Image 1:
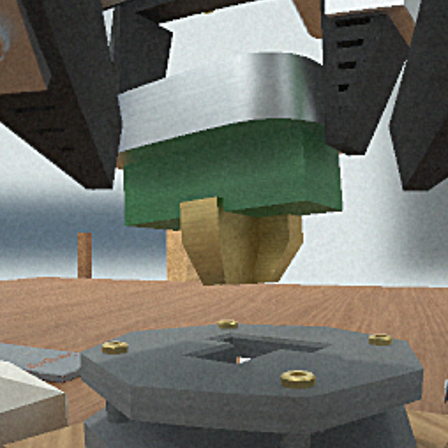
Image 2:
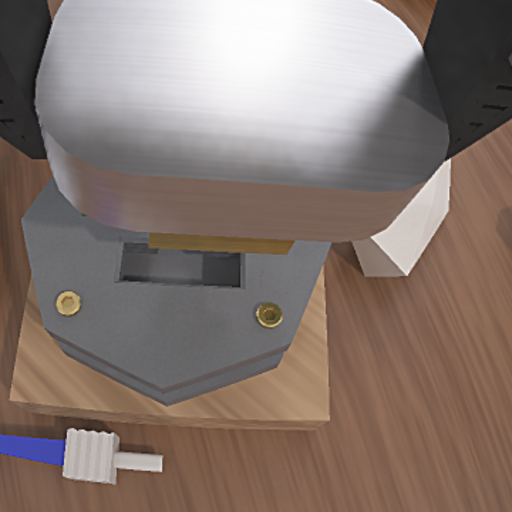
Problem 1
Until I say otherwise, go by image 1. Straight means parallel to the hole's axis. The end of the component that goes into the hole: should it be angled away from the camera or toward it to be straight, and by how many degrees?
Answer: Away from the camera, 5°

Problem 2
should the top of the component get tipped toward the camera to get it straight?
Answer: yes

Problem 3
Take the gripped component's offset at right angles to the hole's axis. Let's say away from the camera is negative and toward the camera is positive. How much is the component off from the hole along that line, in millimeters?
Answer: -7 mm

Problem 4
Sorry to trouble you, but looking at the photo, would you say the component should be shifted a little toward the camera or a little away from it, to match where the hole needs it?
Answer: toward

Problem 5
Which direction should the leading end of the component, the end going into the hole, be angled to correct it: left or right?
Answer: left

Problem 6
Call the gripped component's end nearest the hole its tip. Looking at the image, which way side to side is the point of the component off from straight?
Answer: Right

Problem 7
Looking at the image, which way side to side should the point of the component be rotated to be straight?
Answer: Left

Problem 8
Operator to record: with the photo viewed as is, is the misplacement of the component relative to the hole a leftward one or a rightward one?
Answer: Leftward
